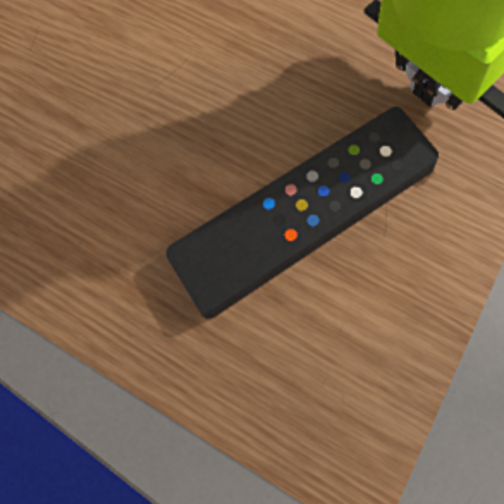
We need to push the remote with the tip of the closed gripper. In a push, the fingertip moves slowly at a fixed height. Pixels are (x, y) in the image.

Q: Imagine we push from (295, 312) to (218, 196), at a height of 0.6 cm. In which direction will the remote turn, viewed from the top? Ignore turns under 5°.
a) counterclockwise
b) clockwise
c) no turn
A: b
